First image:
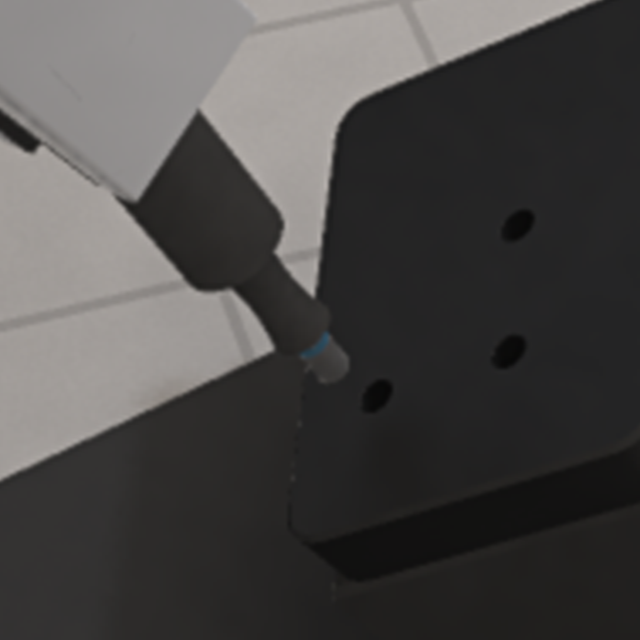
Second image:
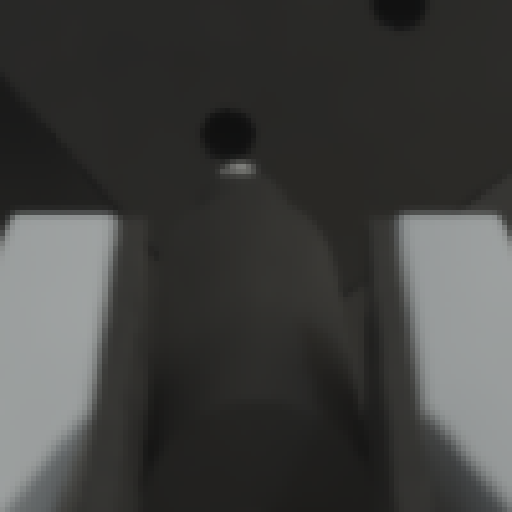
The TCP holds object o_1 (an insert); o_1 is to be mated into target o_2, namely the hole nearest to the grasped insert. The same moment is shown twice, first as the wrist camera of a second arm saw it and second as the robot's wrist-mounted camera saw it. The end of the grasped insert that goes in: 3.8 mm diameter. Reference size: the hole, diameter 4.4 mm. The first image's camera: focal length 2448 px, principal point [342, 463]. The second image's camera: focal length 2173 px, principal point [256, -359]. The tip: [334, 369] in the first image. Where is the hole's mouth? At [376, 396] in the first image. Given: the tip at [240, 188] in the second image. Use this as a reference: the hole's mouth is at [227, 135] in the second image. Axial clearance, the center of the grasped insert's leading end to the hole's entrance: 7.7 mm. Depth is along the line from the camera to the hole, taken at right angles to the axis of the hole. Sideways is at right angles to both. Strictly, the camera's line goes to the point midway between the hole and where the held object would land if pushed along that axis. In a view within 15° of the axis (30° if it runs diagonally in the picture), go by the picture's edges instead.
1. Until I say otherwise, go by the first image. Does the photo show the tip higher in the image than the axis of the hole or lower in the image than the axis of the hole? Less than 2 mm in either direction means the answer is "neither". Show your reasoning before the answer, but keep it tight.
Tip at [334, 369], hole at [376, 396]
Gap along the axis ≈ 7.7 mm
Pushed straight in, it lands at [376, 406]
Its miss has a component of 8.0 px down in the image
Scale that way ≈ 9.15 px/mm
Offset = 8.0 / 9.15 = 0.9 mm
Answer: neither
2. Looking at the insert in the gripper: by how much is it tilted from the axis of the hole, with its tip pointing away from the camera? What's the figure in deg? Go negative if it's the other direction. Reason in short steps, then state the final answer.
If it were straight, the insert would be seen about 51° from end-on
It's seen about 51° from end-on
Its back end leans 51 - 51 = 0°
Answer: 0
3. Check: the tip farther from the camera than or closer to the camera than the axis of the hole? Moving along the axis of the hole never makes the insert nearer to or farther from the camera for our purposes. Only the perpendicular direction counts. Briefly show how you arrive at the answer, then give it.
The first image: tip at [334, 369], hole at [376, 396]
The second image: tip at [240, 188], hole at [227, 135]
Let g be the gap along the axis, d the offset away from the first image's camera, and s the offset downward in the first image
s ≈ 0.9 mm
In the first image it looks 5.2 mm out along the axis: 0.77 g + 0.64 d = 5.2
In the second image it looks 1.1 mm across the axis (right is positive): -0.99 d - 0.13 s = 1.1
Solving: g = 7.8 mm, d = -1.2 mm
Answer: Closer
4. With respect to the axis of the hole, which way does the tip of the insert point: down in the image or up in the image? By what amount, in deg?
7 deg down
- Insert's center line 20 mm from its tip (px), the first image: [237, 251]
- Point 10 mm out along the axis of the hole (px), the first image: [322, 348]
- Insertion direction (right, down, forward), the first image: [0.58, 0.49, 0.65]
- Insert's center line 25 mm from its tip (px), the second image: [246, 305]
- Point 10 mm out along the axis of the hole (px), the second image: [225, 187]
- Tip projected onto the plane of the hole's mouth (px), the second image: [240, 148]
